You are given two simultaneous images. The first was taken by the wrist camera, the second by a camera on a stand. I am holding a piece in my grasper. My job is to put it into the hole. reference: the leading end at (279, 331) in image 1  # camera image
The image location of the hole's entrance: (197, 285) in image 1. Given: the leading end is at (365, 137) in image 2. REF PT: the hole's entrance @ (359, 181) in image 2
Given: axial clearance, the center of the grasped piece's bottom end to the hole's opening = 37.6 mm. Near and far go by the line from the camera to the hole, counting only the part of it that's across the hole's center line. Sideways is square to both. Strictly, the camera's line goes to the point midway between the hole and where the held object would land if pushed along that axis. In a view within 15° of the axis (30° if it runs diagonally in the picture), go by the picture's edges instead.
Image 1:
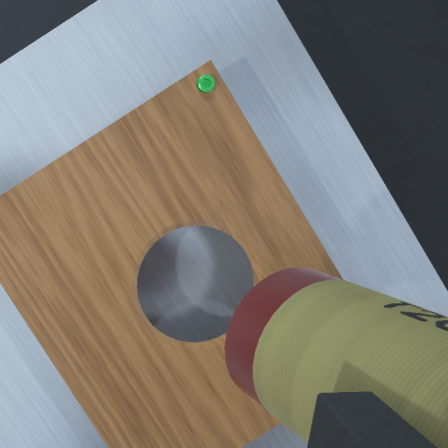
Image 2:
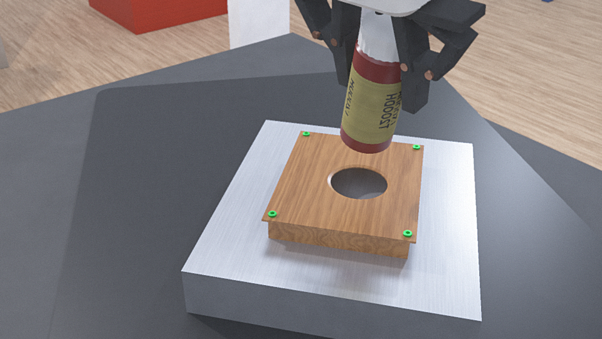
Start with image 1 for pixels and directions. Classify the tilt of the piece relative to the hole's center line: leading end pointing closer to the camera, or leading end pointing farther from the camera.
Closer
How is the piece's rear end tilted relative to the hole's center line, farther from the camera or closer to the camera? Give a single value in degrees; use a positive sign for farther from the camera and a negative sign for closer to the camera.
15
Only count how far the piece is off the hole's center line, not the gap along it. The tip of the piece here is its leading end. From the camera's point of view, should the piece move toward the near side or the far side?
Toward the near side.
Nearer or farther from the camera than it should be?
farther
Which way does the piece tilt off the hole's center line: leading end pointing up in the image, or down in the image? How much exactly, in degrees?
0°
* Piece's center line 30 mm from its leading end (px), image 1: (417, 408)
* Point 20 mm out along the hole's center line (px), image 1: (226, 301)
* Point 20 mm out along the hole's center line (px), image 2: (361, 156)
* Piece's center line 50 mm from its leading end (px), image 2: (379, 74)
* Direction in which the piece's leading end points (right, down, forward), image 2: [-0.08, 0.67, 0.74]
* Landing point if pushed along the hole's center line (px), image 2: (361, 185)
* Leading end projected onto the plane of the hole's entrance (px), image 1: (209, 293)
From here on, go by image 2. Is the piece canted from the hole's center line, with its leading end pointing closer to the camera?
No
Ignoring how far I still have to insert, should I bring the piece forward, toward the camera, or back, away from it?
I should bring it back.
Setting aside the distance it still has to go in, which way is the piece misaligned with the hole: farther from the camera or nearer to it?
Nearer
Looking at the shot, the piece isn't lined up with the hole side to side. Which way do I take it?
Left
